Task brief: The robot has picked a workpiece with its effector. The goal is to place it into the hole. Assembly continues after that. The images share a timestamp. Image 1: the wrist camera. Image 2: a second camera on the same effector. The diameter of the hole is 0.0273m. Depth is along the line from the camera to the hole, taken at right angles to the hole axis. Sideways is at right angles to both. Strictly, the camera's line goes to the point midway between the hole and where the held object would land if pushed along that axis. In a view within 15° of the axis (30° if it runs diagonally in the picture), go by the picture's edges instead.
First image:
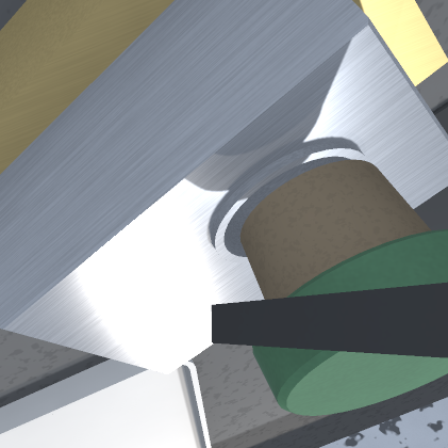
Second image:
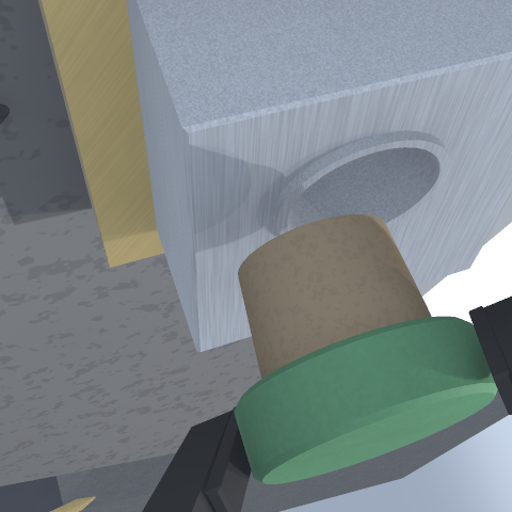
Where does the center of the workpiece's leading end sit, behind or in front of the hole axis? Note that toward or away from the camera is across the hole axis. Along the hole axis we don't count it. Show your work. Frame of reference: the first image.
The first image: leading end at (308, 210), hole at (290, 210)
The second image: leading end at (313, 253), hole at (364, 197)
Let g be the gap along the axis, d the offset away from the first image's camera, and s the offset to the right in the first image
s ≈ 2.4 mm
In the first image it looks 1.7 mm out along the axis: 0.88 g + 0.47 d = 1.7
In the second image it looks -10.7 mm across the axis (right is positive): 0.88 d + 0.47 s = -10.7
Solving: g = 9.1 mm, d = -13.4 mm
Answer: In front
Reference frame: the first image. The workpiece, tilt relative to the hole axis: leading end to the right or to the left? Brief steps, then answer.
Leading end at (308, 210)
30 mm back along its center line: (400, 361)
If it were straight, that would be at (414, 356)
The difference has a component of 14.3 px to the left
At about 7.38 px/mm, that's 14.3 / 7.38 = 1.9 mm
Its rear end leans asin(1.9 / 30) = 4° that way, so its leading end points to the right
Answer: Right
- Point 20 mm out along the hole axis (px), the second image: (411, 301)
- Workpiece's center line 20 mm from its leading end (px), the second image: (356, 374)
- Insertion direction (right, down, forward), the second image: [-0.37, -0.85, 0.39]
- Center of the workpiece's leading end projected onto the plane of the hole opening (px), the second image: (293, 204)
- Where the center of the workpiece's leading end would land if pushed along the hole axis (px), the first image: (281, 173)
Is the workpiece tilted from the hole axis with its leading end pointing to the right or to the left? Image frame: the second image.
Right
